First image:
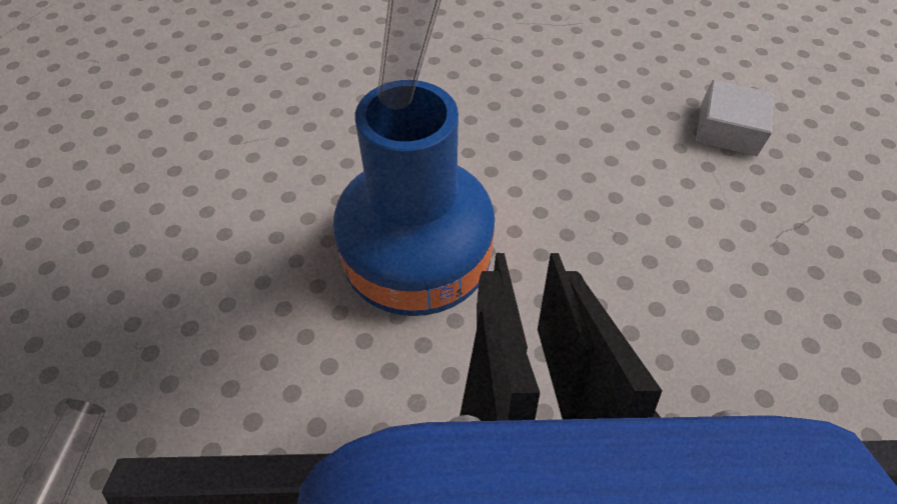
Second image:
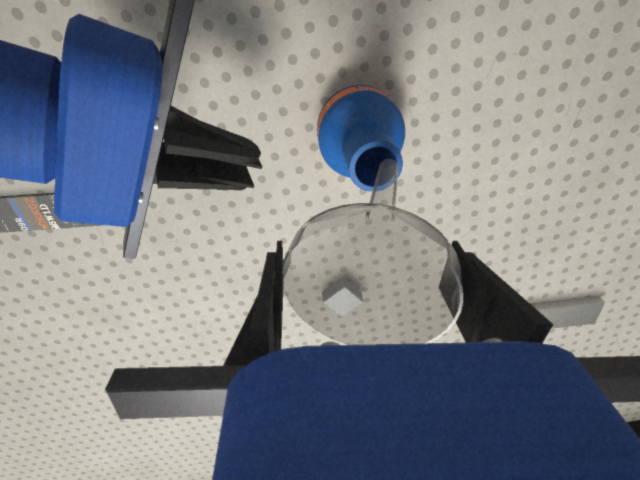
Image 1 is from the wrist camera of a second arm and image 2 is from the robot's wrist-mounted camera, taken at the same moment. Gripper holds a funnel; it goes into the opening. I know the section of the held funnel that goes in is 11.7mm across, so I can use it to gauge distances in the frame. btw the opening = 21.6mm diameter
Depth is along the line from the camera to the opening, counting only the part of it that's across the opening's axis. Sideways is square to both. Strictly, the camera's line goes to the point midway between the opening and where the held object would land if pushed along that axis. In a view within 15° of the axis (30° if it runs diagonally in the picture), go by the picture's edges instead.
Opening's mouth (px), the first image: (406, 112)
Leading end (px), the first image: (394, 94)
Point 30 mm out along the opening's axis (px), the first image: (399, 9)
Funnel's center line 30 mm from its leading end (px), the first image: (412, 11)
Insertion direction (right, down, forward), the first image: [0.00, 0.57, 0.82]
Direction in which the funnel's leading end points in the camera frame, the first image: [-0.21, 0.37, 0.91]
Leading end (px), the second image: (388, 167)
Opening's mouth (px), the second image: (375, 167)
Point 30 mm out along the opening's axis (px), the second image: (388, 194)
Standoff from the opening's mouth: 1.5 mm
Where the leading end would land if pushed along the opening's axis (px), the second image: (388, 166)
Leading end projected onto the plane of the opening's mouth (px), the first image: (395, 99)

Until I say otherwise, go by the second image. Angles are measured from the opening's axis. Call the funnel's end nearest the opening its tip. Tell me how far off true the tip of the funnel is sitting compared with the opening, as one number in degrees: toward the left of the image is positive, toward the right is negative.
-16.7°

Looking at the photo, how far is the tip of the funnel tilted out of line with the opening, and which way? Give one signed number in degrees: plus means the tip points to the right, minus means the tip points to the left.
16.7°
